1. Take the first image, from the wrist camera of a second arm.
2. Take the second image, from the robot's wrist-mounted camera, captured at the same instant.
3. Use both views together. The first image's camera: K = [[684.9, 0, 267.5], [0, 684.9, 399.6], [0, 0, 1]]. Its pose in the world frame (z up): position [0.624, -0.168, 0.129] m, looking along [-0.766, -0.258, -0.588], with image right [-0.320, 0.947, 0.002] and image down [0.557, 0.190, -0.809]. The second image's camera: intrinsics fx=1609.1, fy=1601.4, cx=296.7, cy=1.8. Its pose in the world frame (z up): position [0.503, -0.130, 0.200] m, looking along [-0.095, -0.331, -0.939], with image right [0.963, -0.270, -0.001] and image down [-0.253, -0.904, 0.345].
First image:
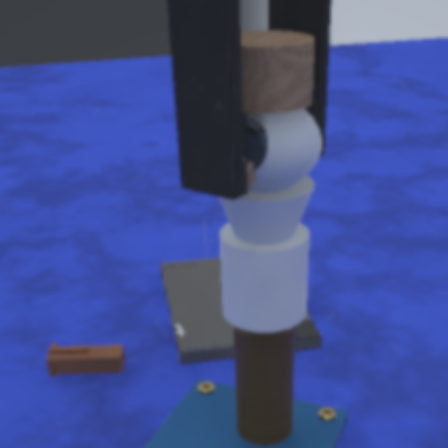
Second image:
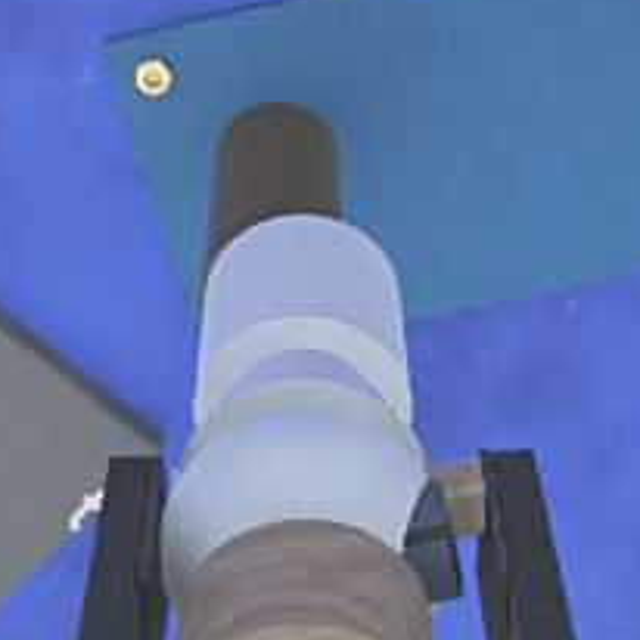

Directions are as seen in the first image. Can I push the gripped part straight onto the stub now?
Not yet. Move the gripped part 4.0 mm farther from the camera. Then guide it straight on.
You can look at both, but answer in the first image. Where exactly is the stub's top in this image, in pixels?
[264, 319]
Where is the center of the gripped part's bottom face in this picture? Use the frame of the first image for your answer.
[264, 311]
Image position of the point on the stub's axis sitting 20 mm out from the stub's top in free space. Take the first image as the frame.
[264, 247]
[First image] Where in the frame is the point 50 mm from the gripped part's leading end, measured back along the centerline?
[264, 102]
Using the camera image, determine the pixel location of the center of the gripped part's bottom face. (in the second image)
[302, 299]
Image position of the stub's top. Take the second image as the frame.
[273, 297]
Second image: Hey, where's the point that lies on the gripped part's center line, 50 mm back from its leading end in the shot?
[304, 619]
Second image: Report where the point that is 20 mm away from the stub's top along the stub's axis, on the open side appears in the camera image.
[269, 399]
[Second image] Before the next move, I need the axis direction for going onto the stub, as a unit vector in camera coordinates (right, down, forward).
[0.00, -0.34, 0.94]
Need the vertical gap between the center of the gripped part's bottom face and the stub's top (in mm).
4.4 mm
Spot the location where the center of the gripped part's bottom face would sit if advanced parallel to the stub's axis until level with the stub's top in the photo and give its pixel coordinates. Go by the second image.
[302, 279]
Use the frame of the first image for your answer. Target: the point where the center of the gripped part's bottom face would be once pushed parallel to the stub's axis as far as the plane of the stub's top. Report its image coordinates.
[264, 326]
